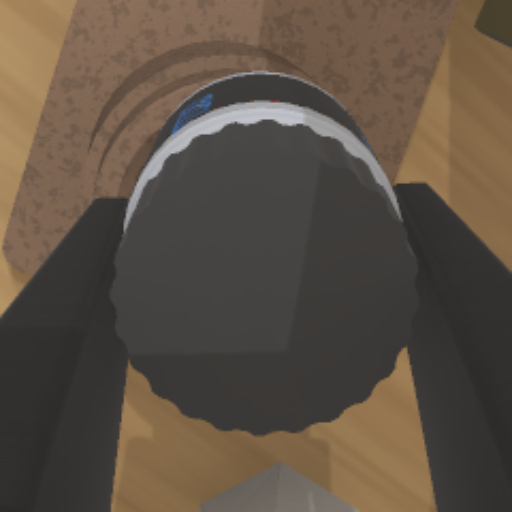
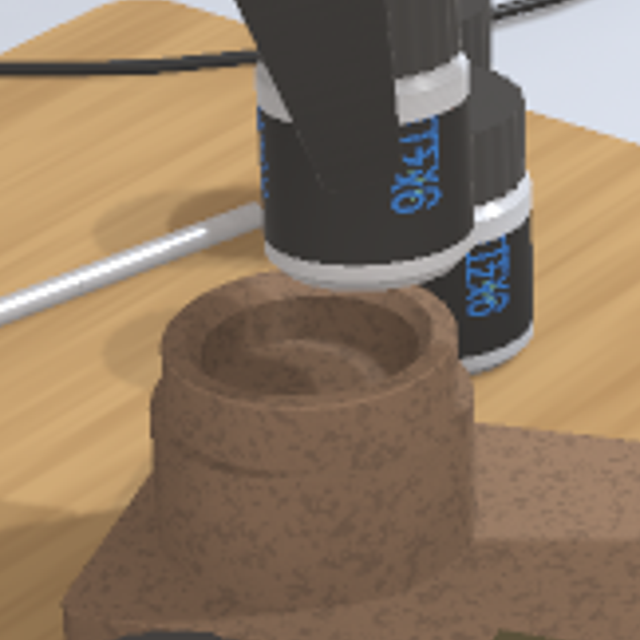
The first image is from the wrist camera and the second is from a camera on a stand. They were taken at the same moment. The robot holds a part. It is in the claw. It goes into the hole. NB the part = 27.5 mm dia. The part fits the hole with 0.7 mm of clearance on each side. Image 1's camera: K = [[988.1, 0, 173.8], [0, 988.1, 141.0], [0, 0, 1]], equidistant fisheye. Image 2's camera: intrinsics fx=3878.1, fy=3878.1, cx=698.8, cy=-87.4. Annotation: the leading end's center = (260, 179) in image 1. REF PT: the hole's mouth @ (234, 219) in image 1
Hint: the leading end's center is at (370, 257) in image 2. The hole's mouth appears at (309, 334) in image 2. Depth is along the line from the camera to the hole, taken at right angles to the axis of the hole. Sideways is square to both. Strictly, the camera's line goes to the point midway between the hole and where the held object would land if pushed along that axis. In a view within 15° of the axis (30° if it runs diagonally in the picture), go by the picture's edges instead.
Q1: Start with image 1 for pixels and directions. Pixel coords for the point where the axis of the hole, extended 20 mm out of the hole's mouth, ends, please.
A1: (250, 267)

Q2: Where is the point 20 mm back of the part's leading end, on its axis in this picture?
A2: (262, 227)

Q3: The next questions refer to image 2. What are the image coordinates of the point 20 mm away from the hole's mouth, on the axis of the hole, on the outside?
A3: (302, 199)

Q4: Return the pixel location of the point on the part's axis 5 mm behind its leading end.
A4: (369, 221)

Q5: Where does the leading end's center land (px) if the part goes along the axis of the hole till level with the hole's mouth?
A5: (374, 338)

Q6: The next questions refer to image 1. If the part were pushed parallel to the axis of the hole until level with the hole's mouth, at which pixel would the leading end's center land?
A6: (249, 158)

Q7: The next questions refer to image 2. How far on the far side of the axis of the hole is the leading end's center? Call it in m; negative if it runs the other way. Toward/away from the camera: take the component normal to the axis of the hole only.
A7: -0.0020

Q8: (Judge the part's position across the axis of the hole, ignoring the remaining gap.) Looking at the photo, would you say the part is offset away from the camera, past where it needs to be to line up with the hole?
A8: No

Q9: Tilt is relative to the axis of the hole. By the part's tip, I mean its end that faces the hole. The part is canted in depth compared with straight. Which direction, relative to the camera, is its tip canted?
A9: Toward the camera

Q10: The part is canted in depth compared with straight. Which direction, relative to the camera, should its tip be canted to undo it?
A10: Away from the camera

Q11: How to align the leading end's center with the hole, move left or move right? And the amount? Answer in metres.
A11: 0.0085 m left

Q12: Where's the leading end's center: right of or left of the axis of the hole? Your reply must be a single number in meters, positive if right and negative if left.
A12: +0.0085

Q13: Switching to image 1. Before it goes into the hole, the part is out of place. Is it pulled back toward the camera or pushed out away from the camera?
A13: Pulled back
